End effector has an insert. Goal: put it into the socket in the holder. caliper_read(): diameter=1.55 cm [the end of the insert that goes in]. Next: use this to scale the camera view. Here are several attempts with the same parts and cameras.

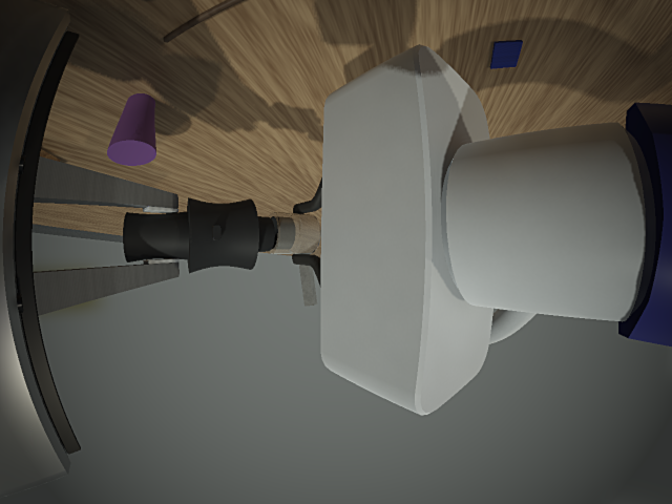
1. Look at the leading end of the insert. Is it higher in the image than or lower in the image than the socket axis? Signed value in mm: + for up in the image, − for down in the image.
-1

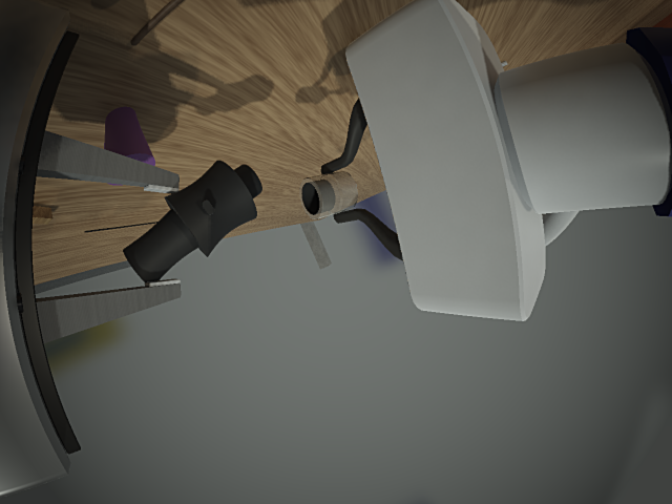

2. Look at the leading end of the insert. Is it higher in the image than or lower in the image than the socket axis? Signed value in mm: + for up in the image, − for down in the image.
16

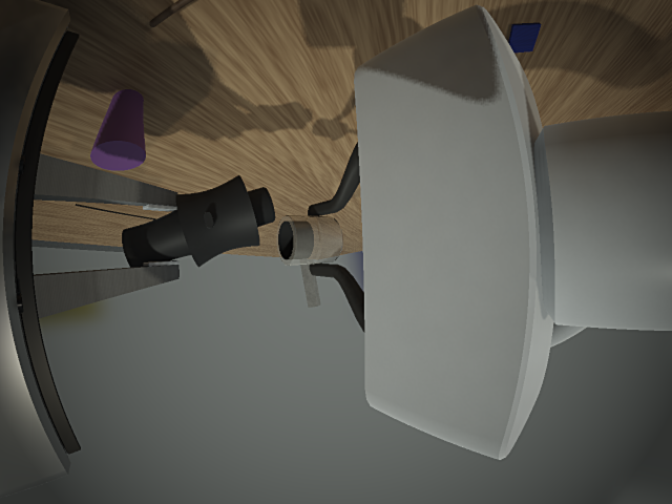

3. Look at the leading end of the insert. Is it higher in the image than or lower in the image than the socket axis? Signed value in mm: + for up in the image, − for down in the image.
15

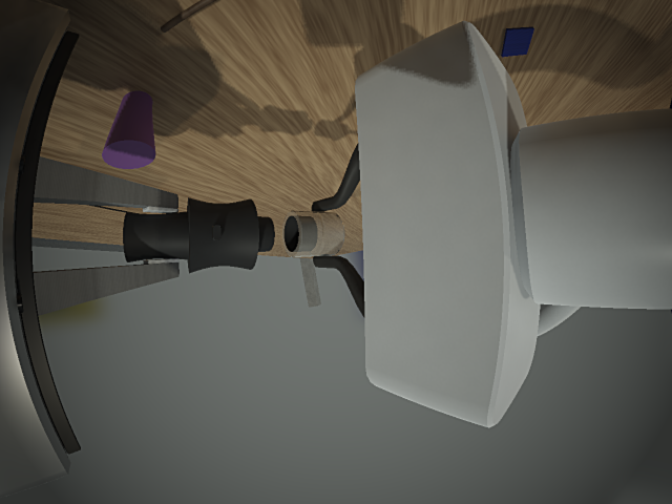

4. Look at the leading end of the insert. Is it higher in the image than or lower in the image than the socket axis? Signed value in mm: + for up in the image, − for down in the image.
0

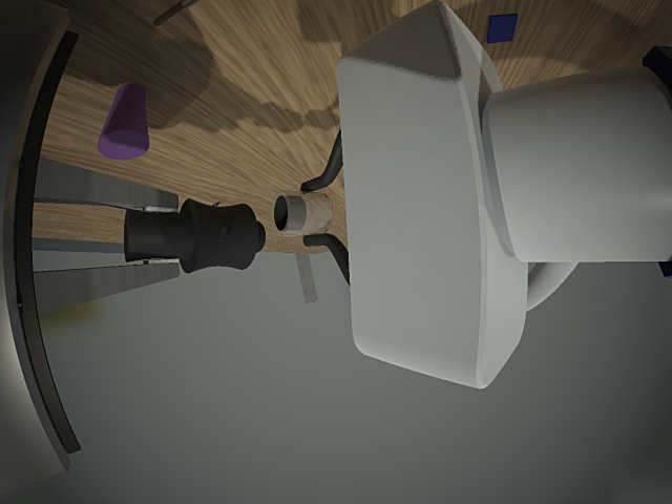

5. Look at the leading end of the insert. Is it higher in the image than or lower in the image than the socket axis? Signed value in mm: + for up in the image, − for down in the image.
-11

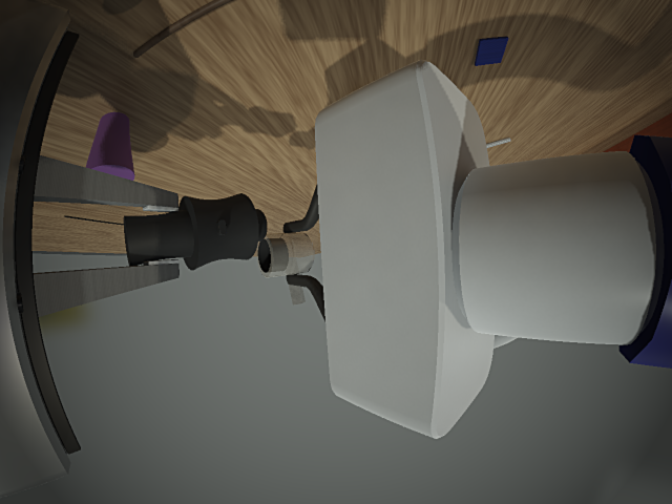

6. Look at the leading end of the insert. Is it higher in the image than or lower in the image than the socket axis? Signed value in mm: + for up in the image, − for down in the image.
15

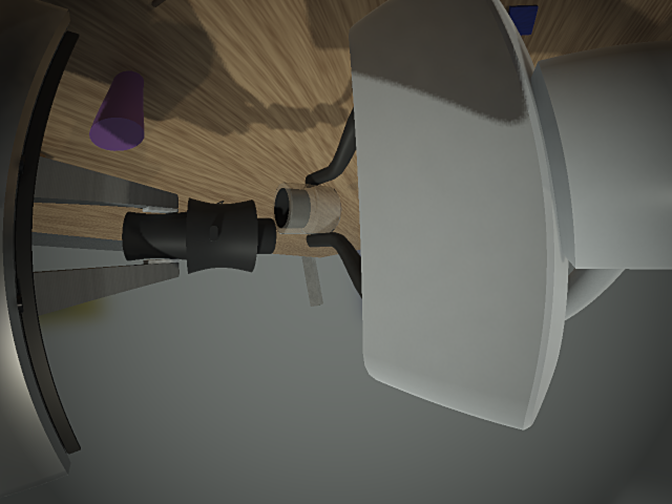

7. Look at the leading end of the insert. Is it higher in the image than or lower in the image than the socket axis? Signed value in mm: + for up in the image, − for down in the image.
-12

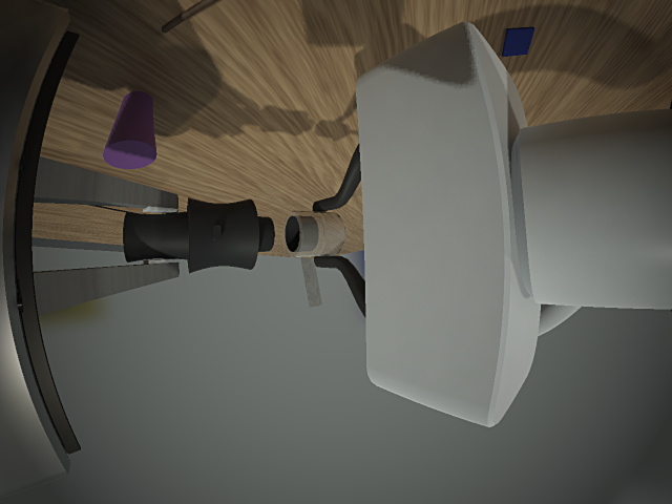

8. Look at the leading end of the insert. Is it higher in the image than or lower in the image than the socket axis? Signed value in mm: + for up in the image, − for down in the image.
0
